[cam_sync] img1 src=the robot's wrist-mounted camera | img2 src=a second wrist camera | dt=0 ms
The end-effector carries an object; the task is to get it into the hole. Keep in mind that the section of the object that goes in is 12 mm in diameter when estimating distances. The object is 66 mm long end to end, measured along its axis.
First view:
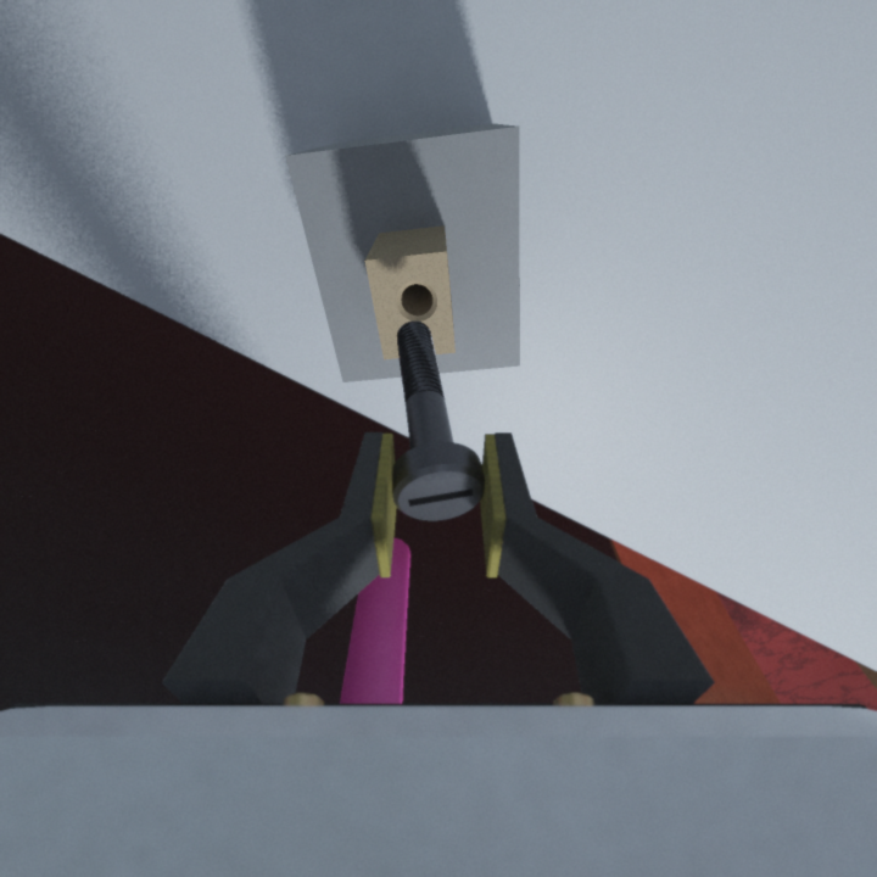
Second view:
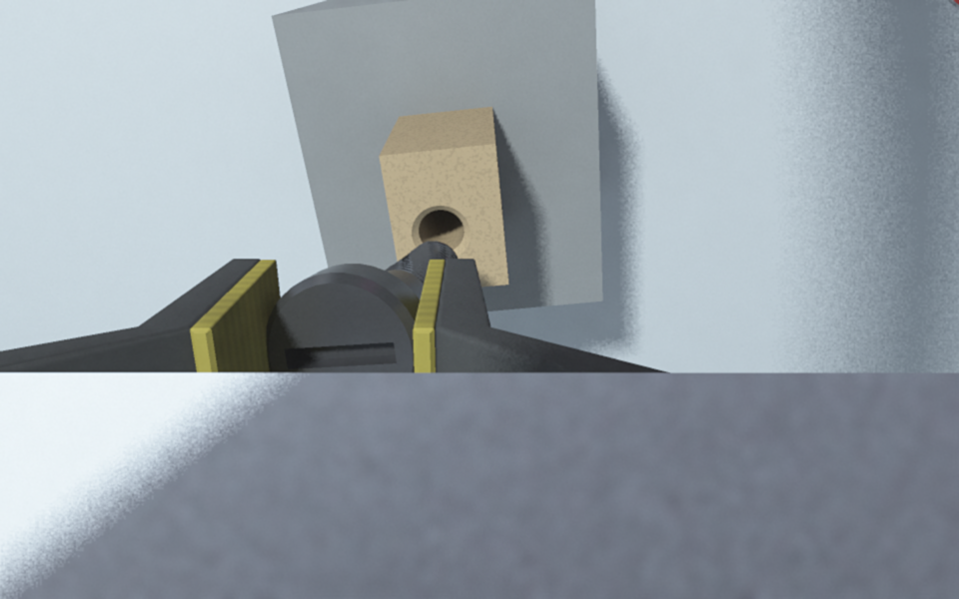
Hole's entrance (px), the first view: (416, 301)
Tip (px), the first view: (413, 334)
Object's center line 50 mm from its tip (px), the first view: (432, 447)
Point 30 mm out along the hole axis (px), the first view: (413, 332)
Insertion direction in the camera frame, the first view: [0.00, -0.58, 0.82]
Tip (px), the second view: (435, 265)
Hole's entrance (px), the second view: (441, 233)
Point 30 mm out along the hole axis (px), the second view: (434, 281)
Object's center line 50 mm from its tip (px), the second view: (373, 324)
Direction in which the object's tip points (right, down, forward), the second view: [0.13, -0.24, 0.96]
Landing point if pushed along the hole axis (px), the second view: (441, 225)
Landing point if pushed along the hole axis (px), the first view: (416, 307)

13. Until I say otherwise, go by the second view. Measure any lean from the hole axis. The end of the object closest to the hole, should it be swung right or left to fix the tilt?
It should be swung left.

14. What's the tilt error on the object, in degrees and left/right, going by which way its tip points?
10° right

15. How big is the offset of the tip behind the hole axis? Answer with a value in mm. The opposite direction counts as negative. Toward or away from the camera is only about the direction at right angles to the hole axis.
-2.4

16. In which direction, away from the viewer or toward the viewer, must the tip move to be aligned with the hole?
Away

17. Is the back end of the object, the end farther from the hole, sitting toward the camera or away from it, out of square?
Toward the camera

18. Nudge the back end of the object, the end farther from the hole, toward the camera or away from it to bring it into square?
Away from it

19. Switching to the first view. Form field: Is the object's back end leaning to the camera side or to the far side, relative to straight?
The back end leans 12° to the far side.

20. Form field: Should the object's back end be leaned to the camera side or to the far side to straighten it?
The back end should be leaned 12° to the camera side.

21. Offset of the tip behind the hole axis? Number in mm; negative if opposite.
2.4

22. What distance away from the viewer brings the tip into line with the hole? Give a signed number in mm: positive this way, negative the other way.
-2.4
